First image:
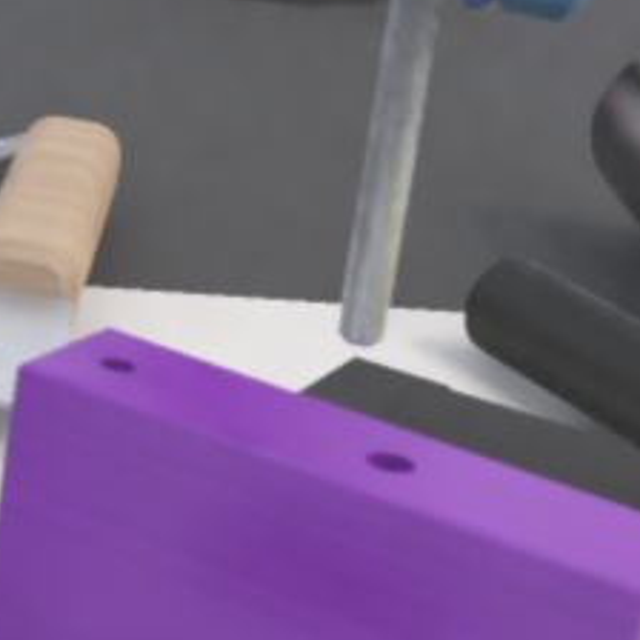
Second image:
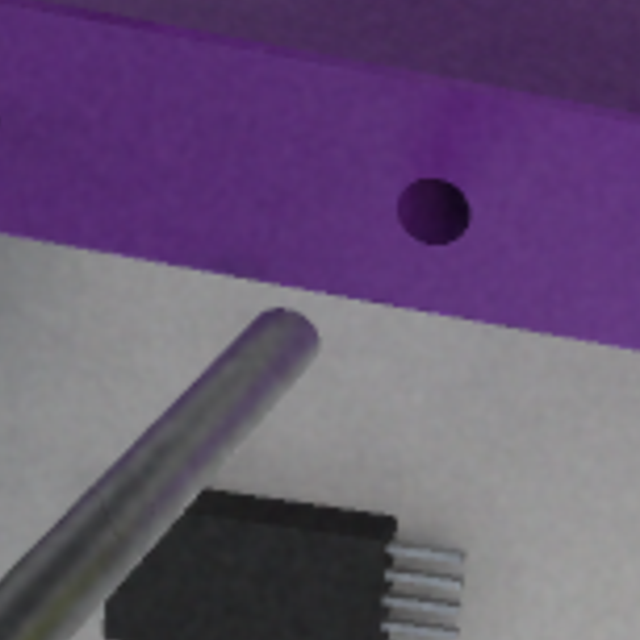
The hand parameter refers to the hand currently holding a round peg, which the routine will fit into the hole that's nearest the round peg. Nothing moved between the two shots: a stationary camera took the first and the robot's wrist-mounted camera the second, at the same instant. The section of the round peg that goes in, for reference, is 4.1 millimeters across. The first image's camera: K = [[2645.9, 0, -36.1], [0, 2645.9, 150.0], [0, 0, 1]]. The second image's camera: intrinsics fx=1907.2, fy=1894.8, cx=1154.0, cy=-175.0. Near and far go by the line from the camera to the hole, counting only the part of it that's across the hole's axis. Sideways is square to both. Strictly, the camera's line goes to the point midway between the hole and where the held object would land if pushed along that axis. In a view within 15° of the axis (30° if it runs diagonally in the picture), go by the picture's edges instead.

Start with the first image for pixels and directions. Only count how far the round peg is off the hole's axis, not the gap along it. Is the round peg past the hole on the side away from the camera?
No

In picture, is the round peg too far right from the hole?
No

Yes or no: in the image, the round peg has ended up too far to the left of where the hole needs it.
Yes

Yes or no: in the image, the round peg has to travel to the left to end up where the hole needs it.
No
